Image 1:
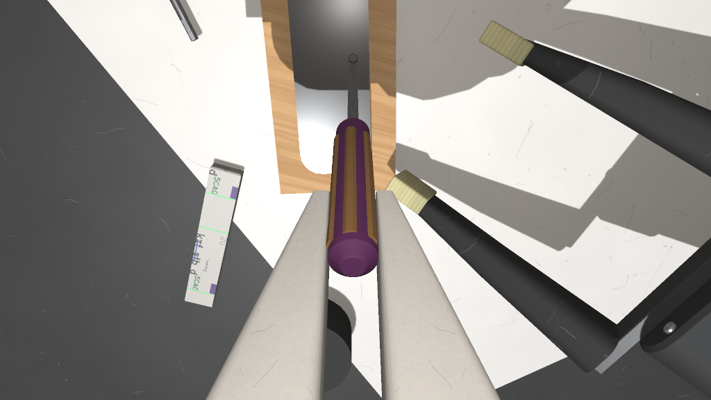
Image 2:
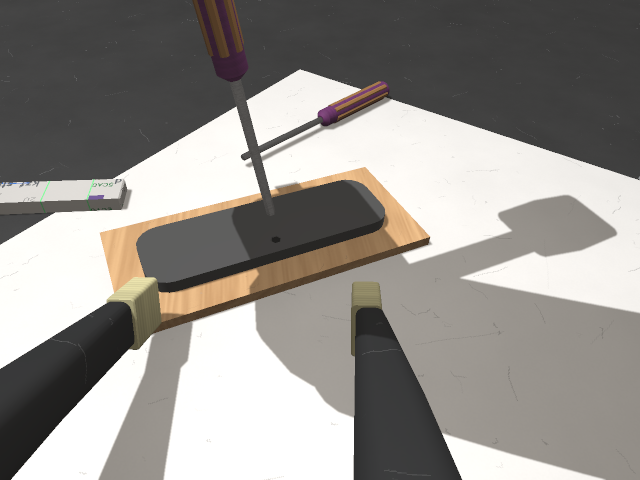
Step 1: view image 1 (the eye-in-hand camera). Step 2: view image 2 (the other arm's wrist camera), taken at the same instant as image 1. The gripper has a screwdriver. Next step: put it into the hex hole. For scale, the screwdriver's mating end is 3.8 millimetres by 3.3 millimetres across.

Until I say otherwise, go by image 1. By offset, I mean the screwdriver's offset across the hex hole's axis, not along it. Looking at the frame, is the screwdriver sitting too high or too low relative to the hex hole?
Too low
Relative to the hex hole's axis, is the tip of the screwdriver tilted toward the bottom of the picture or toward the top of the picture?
Up
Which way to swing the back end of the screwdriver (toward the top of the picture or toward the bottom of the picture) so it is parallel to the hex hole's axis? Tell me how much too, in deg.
Up, 10.6°
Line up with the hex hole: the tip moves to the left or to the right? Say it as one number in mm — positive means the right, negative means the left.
0.2
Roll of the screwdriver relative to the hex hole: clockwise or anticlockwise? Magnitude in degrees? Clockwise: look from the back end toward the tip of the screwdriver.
Can't tell exactly from this view: somewhere between 6.0° clockwise and 23.0° anticlockwise. I'd look again from closer, or from another side.
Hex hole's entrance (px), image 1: [353, 58]
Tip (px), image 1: [352, 67]
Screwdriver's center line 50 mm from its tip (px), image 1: [352, 113]
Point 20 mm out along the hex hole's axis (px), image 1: [353, 64]
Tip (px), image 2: [271, 213]
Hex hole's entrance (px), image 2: [275, 239]
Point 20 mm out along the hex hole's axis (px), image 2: [275, 203]
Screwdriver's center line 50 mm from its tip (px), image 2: [243, 110]
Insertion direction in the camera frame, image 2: [-0.04, 0.73, 0.68]
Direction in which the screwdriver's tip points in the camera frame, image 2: [0.13, 0.68, 0.72]
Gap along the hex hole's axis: 15.2 mm
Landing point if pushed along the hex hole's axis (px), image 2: [271, 239]
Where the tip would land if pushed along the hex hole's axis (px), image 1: [352, 62]
